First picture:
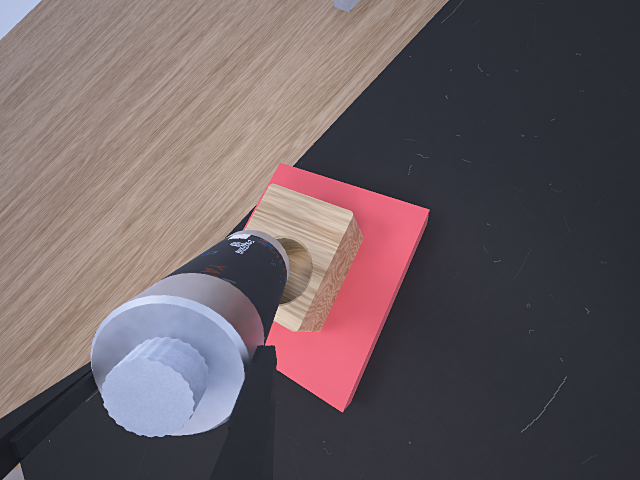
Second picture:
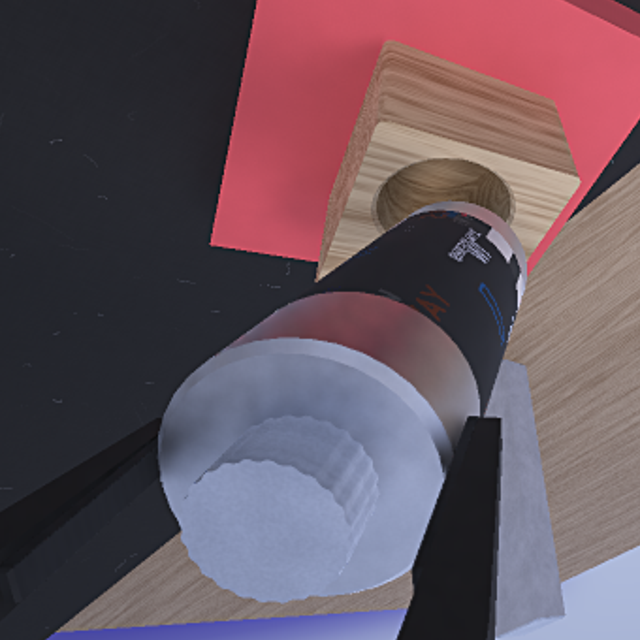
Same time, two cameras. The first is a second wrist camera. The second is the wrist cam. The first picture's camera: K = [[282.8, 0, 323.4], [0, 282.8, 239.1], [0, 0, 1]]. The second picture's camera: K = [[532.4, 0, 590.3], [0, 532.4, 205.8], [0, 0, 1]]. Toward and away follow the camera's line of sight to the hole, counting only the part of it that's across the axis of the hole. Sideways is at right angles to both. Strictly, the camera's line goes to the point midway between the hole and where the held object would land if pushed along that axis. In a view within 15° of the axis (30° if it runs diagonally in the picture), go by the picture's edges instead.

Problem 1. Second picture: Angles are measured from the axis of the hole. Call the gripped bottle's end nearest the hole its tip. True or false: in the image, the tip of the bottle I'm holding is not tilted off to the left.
True
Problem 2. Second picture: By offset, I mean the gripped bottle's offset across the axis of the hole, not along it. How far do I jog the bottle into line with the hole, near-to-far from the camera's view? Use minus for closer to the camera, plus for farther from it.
+5.3 mm
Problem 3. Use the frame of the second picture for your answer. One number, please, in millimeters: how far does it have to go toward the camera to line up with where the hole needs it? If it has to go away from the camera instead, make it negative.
-5.3 mm
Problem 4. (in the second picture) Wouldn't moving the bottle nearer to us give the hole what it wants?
No
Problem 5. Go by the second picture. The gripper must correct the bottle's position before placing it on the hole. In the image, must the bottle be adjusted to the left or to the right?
To the left
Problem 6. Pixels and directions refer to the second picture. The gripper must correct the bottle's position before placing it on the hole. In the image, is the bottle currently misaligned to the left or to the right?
To the right
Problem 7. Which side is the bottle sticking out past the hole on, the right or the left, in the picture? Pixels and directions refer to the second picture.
right
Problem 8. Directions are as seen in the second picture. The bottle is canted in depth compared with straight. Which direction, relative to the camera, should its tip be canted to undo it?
Toward the camera
